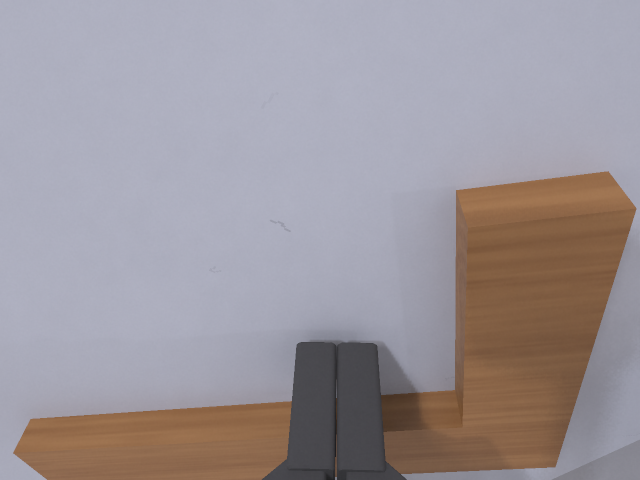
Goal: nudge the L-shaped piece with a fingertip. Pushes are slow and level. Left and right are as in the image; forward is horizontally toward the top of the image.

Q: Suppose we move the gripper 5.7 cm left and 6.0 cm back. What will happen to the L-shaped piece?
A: It slides, and turns counterclockwise by about 15° (seen from above).

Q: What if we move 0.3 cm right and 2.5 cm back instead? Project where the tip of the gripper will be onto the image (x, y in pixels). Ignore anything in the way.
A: (346, 420)
